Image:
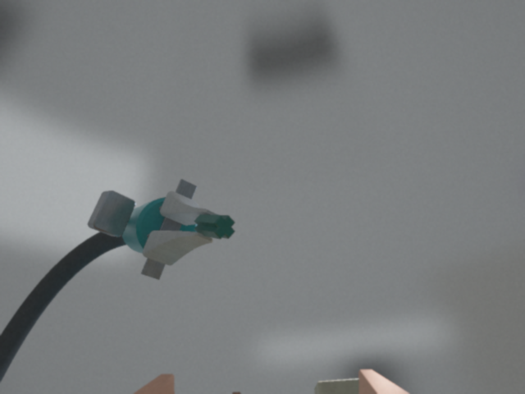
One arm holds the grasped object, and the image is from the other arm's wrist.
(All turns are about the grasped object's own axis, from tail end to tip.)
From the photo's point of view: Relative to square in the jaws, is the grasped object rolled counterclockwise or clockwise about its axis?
clockwise

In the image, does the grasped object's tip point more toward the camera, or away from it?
toward
